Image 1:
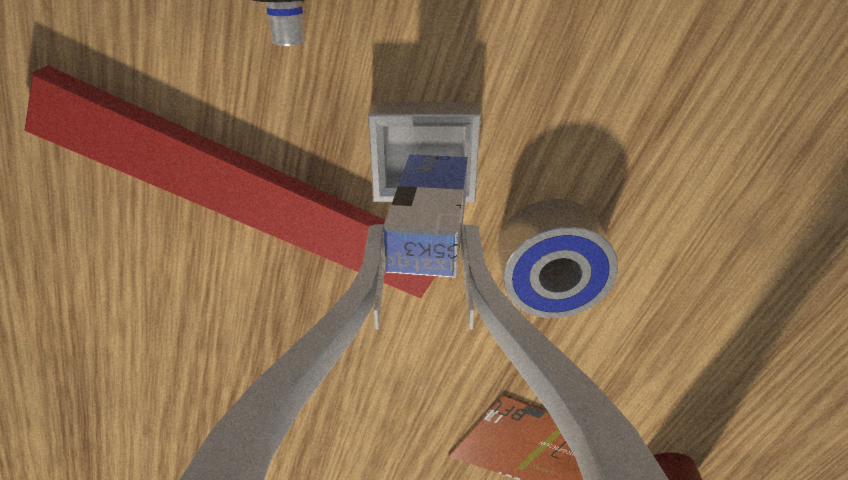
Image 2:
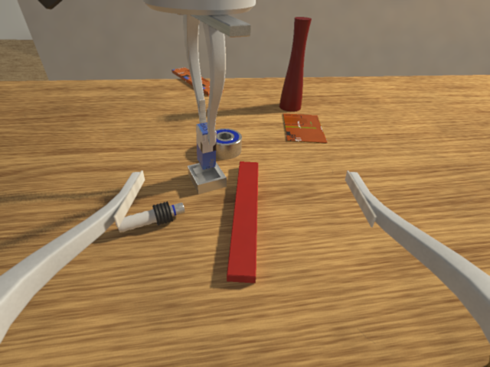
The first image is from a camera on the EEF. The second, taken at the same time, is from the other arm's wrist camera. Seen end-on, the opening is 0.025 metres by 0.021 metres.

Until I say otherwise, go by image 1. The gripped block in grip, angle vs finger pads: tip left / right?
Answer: Right
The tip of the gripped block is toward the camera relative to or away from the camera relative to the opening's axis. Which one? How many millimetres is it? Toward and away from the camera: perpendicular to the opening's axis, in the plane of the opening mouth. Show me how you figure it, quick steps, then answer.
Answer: Image 1: tip at [438, 174], opening at [424, 160]
Image 2: tip at [206, 163], opening at [206, 171]
Let g be the gap along the axis, d the offset away from image 1's camera, and s the offset to the right in image 1
s ≈ 4.2 mm
In image 1 it looks 4.1 mm out along the axis: 0.41 g + 0.91 d - 0.03 s = 4.1
In image 2 it looks 7.9 mm out along the axis: 0.8 g + 0.2 d + 0.56 s = 7.9
Solving: g = 6.5 mm, d = 1.7 mm
Final answer: Away, 1.7 mm
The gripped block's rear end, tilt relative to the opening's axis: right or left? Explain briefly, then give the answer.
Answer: Tip at [438, 174]
30 mm back along its center line: [426, 226]
If it were straight, that would be at [441, 226]
The difference has a component of 14.7 px left
At about 3.94 px/mm, that's 14.7 / 3.94 = 3.7 mm
Its rear end leans asin(3.7 / 30) = 7° that way, so its tip points right
Final answer: Left
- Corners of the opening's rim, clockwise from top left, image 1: [382, 128], [466, 128], [463, 191], [385, 191]
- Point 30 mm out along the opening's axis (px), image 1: [424, 208]
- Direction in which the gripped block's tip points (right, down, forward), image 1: [0.12, -0.54, 0.83]
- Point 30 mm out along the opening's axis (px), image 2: [205, 145]
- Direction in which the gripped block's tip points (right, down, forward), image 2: [-0.09, 0.70, 0.70]
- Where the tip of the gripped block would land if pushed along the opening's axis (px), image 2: [206, 168]
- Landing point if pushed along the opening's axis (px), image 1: [437, 165]
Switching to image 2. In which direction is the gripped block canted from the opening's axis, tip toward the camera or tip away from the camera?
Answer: Away
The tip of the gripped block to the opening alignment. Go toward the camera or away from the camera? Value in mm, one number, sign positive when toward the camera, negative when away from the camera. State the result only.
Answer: 4.5
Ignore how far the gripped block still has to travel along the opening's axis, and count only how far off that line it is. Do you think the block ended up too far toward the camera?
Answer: No
